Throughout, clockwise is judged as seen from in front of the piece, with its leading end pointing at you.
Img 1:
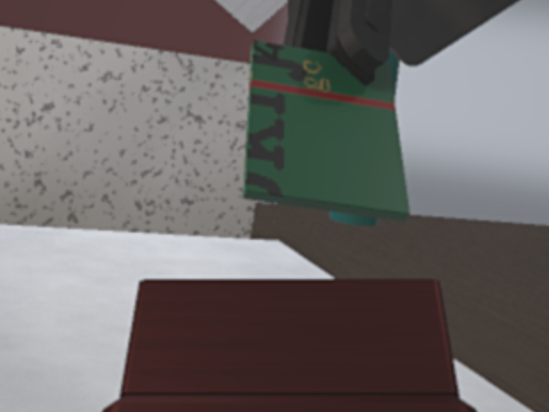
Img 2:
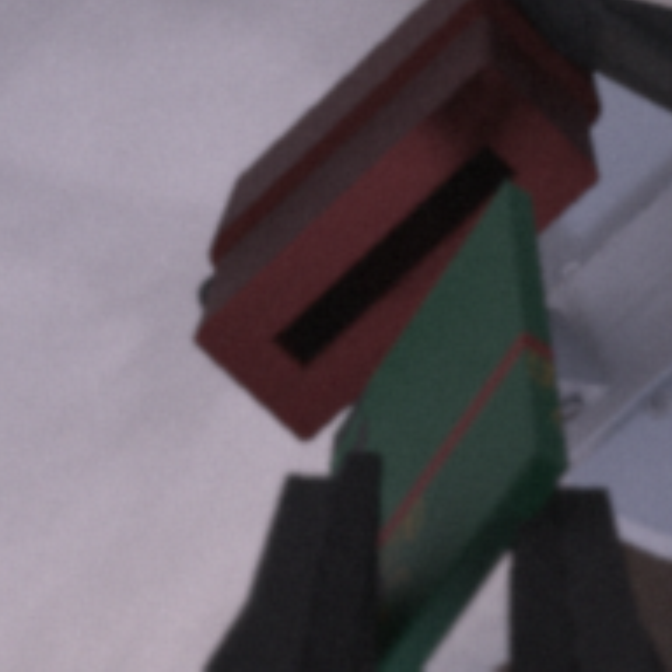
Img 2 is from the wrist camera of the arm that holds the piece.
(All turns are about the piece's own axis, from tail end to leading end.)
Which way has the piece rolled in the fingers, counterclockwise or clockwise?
counterclockwise
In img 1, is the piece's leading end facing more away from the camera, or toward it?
toward
